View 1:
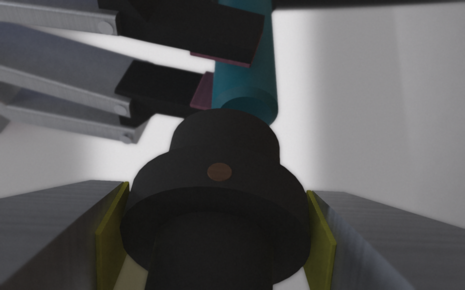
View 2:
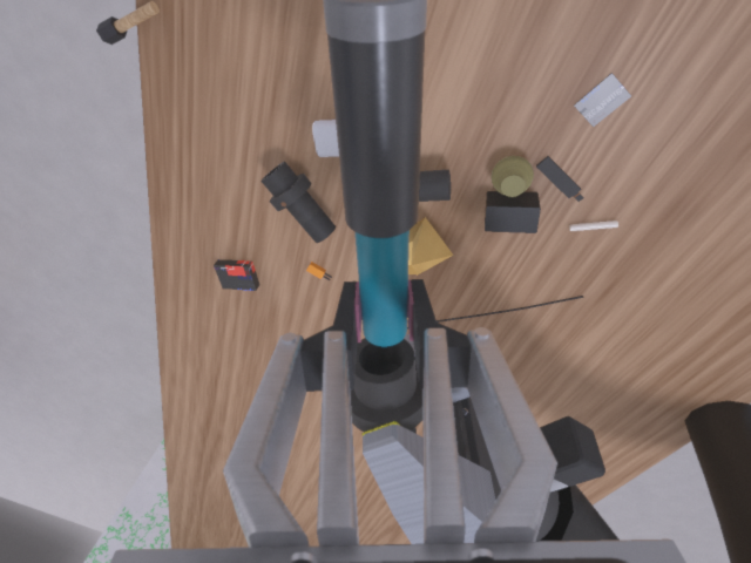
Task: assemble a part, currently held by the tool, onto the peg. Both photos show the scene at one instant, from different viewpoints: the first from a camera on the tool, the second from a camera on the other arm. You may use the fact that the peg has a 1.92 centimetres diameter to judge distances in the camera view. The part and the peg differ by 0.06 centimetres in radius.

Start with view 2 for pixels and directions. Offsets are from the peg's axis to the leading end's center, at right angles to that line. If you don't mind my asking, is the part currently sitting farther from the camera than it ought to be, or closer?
closer

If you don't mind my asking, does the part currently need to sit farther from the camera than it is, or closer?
farther

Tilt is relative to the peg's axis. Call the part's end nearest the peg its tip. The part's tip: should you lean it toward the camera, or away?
toward

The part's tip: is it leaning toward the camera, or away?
away

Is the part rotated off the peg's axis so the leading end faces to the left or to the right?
left
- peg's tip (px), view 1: [245, 116]
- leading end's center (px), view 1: [225, 148]
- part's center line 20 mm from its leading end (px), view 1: [218, 208]
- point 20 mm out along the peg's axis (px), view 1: [245, 172]
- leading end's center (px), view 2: [381, 356]
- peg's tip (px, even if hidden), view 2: [384, 331]
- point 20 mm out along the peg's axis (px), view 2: [385, 359]
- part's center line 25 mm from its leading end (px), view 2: [386, 390]
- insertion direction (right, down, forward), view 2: [-0.03, -0.73, -0.68]
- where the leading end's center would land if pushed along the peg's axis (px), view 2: [381, 341]
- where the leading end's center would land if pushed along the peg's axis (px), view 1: [226, 119]
